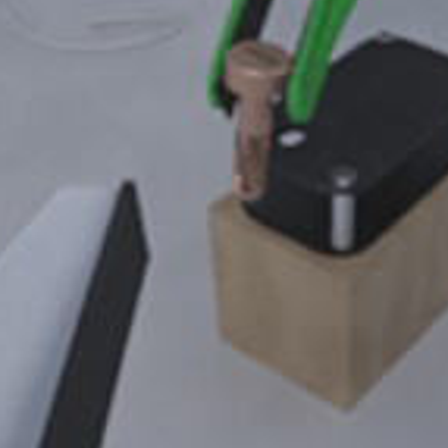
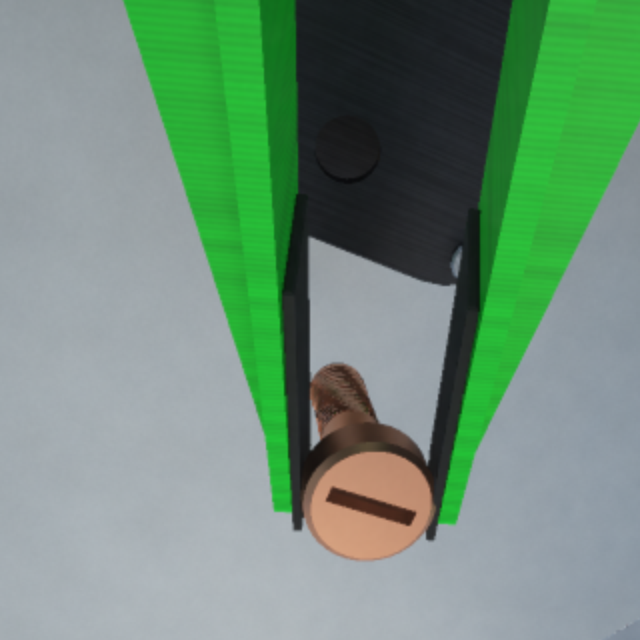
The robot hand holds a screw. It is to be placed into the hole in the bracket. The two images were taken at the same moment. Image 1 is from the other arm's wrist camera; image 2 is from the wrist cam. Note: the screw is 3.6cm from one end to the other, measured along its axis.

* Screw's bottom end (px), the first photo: (247, 188)
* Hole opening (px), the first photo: (293, 135)
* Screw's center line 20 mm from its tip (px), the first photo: (254, 116)
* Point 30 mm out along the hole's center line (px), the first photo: (292, 36)
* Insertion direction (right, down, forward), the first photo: [-0.03, 0.85, 0.52]
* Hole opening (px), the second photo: (347, 150)
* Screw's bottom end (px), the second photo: (337, 388)
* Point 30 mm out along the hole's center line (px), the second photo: (354, 219)
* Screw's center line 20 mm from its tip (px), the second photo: (354, 447)
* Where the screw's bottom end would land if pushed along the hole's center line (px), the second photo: (336, 370)
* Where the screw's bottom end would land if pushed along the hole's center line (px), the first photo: (248, 207)
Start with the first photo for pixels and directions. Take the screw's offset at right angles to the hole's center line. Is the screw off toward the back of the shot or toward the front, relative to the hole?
Toward the front
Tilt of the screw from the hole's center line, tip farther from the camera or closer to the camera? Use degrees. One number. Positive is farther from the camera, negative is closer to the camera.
-2
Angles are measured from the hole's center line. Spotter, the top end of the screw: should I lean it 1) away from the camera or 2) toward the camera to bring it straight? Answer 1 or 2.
2
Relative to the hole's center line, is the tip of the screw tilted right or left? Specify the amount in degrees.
6° left
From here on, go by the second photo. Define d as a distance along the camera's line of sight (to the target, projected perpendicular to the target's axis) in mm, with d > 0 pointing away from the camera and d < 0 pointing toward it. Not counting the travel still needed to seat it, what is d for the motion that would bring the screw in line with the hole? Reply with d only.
-31.2
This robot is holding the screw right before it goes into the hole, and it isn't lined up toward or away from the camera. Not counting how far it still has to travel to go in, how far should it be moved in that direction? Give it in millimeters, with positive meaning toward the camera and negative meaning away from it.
+31.2 mm
